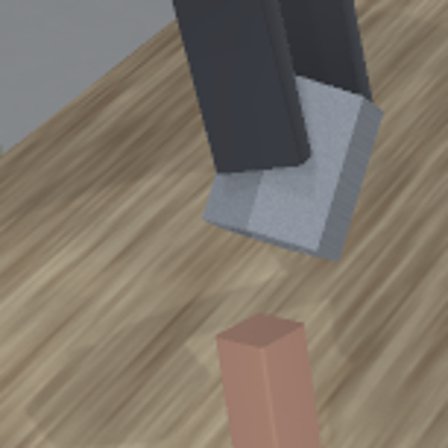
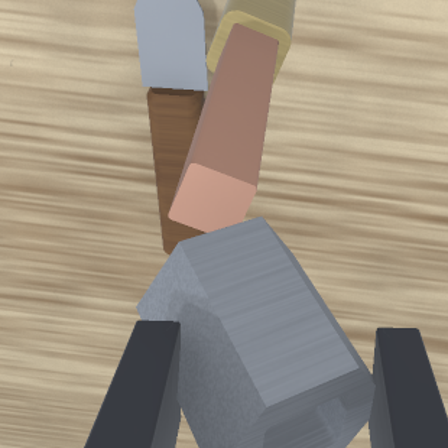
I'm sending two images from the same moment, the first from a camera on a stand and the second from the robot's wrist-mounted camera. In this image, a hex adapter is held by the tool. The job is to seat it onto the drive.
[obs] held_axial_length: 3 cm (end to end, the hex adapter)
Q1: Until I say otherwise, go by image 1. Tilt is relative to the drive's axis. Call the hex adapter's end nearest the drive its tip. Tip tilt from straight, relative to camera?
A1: 23° toward the camera.
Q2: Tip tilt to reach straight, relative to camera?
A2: 23° away from the camera.
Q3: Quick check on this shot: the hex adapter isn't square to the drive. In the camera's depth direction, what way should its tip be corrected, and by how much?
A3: Away from the camera, 23°
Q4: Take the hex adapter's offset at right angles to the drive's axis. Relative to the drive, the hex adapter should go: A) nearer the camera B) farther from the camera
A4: A
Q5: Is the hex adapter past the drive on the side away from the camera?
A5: Yes
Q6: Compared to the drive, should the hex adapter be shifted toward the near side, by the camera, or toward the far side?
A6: Toward the near side, 1.3 mm.
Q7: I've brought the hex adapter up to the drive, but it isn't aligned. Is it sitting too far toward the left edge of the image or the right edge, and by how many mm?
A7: The right edge, 4.3 mm
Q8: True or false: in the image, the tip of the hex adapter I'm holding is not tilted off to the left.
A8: False
